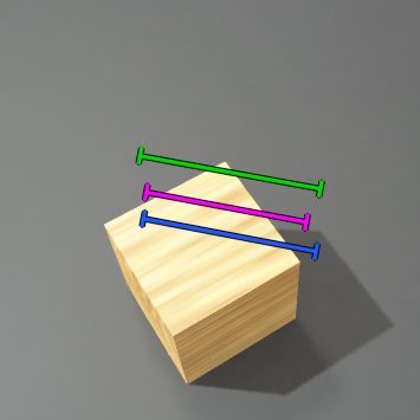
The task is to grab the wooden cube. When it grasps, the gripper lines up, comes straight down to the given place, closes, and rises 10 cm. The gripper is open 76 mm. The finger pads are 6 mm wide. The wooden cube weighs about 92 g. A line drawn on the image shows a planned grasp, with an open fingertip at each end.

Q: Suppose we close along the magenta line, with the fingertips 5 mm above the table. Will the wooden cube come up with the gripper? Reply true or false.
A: false
